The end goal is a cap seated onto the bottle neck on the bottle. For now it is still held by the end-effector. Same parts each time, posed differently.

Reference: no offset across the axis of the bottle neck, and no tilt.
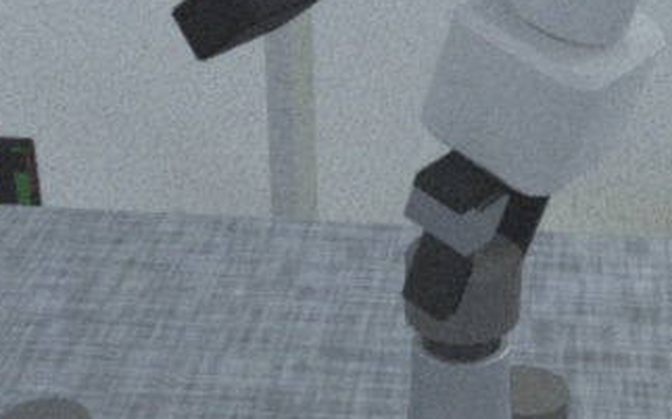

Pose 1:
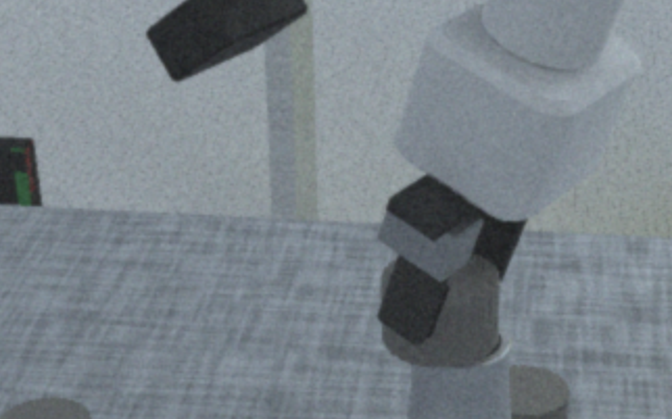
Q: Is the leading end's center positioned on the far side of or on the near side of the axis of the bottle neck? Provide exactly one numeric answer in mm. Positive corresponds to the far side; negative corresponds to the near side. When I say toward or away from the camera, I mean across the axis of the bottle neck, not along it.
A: -8
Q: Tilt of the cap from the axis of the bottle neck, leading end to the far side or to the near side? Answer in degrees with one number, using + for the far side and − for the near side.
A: 1
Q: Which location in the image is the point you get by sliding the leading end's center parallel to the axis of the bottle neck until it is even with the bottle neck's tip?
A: [440, 349]

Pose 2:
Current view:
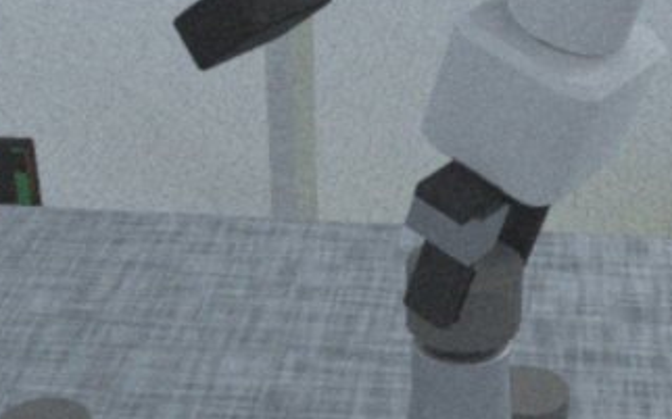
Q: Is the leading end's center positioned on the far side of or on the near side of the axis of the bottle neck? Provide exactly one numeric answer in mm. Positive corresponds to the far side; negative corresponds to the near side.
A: 0
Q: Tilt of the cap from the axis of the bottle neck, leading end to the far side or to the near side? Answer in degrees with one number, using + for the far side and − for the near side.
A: 0
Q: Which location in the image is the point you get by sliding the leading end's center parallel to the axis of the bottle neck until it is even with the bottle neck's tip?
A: [462, 339]

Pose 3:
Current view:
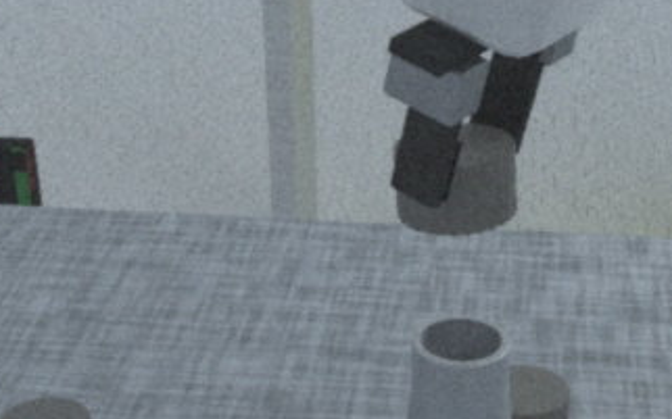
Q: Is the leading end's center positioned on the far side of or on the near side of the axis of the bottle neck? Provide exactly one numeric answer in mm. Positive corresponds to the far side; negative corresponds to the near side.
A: 1
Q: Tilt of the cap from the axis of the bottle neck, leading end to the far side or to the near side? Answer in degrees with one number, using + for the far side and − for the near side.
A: -2
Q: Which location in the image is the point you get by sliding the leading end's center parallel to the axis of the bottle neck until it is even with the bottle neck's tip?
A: [454, 337]

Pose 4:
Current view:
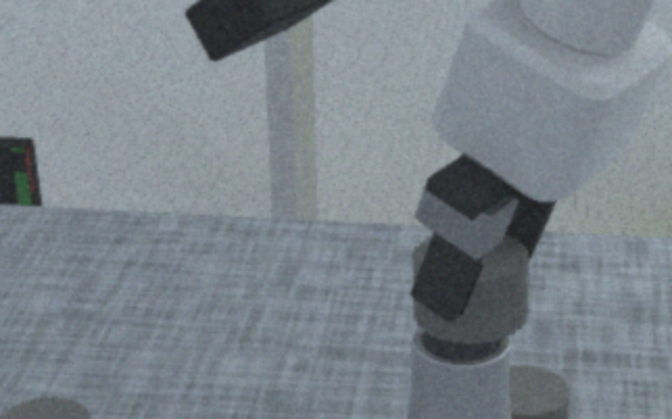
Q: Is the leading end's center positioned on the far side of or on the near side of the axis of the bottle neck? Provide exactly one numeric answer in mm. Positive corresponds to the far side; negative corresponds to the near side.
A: 6
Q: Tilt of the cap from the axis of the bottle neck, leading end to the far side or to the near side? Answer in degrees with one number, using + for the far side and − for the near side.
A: -2
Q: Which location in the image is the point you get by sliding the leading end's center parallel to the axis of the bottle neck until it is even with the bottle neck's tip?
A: [469, 331]

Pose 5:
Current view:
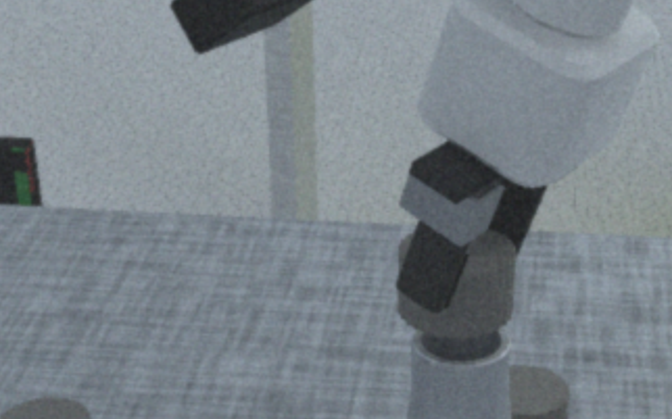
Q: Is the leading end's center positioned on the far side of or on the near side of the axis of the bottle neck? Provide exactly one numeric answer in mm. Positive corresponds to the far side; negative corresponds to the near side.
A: 2
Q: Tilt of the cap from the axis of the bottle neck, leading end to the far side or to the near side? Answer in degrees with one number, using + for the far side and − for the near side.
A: -1
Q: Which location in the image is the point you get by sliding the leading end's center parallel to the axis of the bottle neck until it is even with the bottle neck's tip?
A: [454, 336]

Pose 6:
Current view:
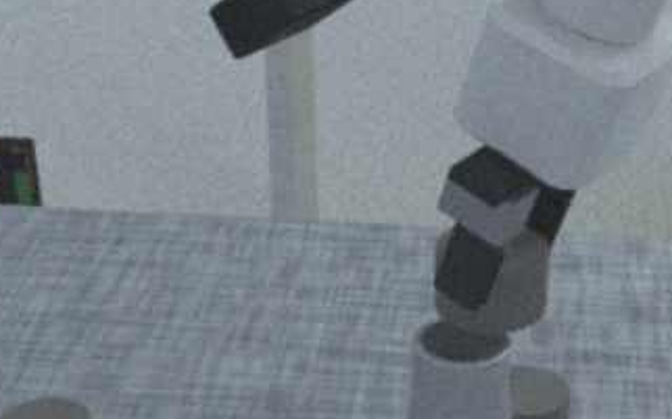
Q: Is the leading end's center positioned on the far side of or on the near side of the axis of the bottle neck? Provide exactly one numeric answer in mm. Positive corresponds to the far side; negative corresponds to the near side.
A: 18
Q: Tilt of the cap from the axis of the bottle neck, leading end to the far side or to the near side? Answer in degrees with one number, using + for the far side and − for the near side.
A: 0
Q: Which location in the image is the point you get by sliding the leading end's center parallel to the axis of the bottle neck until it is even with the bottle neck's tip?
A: [489, 317]

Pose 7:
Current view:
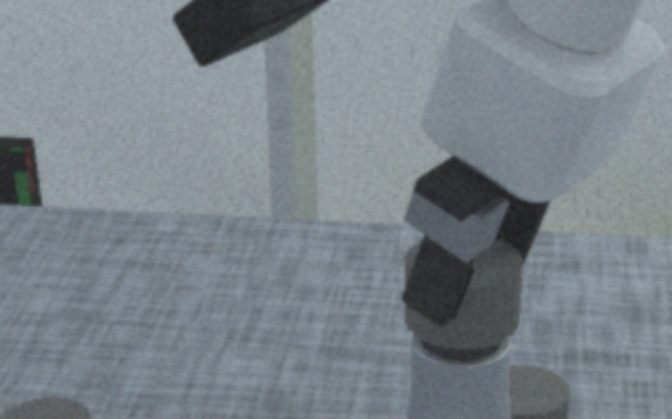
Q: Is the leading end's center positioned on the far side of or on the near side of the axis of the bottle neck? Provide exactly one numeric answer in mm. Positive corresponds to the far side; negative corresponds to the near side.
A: 0
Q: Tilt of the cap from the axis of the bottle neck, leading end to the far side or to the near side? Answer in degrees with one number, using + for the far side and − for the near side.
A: 0
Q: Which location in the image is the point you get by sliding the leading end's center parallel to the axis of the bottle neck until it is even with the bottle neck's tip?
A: [461, 339]
